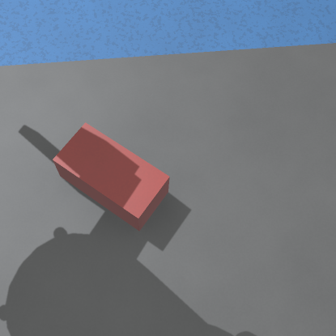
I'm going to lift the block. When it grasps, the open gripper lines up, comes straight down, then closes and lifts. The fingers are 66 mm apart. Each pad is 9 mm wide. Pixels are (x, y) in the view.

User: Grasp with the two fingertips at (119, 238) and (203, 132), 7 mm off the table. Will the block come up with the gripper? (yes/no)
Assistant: yes
